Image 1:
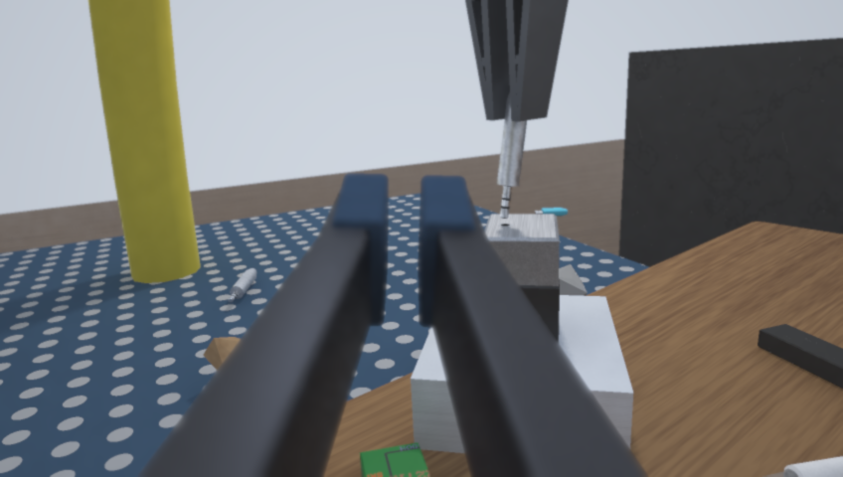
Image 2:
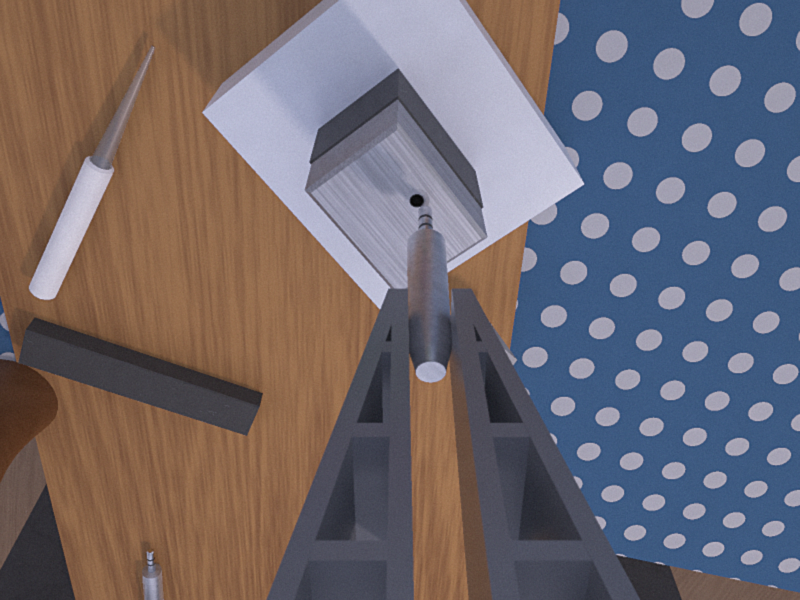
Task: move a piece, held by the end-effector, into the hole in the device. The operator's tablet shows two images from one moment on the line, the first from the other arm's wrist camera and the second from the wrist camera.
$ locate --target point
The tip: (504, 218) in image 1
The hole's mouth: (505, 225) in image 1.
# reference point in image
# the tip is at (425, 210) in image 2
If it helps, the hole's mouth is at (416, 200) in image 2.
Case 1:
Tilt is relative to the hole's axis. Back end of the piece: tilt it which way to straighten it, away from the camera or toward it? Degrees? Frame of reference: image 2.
Toward the camera, 10.7°
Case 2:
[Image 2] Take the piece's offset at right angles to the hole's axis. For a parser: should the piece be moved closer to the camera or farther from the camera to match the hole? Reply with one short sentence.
It should be moved closer to the camera.
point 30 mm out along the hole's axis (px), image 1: (505, 153)
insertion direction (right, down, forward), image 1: [0.05, 0.96, 0.27]
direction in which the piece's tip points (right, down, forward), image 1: [-0.09, 0.98, 0.15]
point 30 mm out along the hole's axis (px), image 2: (419, 256)
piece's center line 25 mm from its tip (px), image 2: (427, 273)
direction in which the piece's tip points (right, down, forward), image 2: [0.00, -0.67, 0.75]
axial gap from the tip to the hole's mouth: 2.2 mm
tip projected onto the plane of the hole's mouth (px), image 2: (424, 206)
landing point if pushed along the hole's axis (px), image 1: (504, 223)
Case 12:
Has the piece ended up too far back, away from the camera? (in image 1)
Yes
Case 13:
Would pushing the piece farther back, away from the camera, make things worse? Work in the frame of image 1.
Yes
